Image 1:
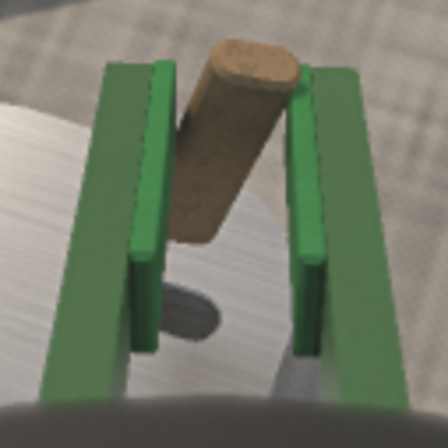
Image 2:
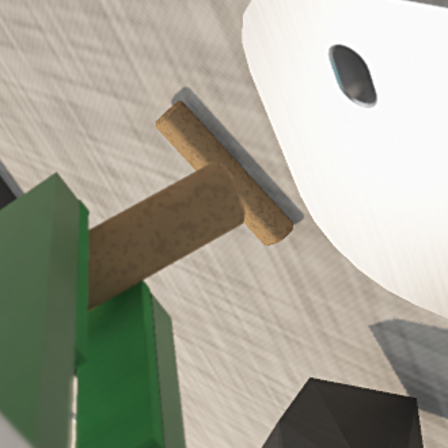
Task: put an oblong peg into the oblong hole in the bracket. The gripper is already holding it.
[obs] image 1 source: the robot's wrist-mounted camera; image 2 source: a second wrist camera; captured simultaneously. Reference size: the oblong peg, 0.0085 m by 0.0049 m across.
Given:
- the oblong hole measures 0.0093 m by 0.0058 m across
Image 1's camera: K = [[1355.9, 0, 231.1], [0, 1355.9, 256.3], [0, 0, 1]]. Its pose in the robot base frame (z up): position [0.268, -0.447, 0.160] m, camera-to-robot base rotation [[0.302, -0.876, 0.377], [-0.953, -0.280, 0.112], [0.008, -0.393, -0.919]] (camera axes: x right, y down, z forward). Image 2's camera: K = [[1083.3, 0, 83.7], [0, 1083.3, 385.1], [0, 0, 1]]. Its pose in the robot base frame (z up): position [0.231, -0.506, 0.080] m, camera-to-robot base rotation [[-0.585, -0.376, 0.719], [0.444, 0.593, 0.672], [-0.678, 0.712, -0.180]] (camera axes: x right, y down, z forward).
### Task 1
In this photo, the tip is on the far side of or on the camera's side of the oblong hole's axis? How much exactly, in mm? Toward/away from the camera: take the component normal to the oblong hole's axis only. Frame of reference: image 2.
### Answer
1.7 mm to the far side
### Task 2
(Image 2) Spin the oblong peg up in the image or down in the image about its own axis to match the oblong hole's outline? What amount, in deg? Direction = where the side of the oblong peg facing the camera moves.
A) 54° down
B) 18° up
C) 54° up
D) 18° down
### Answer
D
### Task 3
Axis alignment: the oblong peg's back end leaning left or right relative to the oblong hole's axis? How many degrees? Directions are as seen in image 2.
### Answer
16° left
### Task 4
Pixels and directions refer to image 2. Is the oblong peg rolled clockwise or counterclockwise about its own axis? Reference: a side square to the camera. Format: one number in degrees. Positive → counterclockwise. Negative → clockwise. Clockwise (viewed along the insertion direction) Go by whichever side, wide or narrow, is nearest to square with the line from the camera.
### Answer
-18
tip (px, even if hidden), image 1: (178, 225)
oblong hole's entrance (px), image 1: (181, 312)
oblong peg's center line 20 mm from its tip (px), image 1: (227, 123)
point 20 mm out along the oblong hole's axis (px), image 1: (176, 246)
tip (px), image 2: (231, 191)
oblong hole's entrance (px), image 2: (352, 76)
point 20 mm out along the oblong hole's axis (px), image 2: (246, 187)
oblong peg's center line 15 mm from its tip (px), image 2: (127, 249)
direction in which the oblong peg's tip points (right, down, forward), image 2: [0.85, -0.49, 0.20]
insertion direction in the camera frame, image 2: [0.68, -0.71, 0.18]
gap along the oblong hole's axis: 21.0 mm
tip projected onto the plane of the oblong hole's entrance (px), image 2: (341, 76)
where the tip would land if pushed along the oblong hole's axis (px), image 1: (183, 297)
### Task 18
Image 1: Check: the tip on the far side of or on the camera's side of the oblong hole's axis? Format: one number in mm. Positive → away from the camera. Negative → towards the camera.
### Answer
2.0
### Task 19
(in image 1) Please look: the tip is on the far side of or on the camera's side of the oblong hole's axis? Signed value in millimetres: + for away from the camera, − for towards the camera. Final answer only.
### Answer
2.0
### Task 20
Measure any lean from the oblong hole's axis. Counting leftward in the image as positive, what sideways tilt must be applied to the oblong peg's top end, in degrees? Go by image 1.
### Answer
15°
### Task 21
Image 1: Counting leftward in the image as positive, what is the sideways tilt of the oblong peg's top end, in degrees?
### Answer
-15°
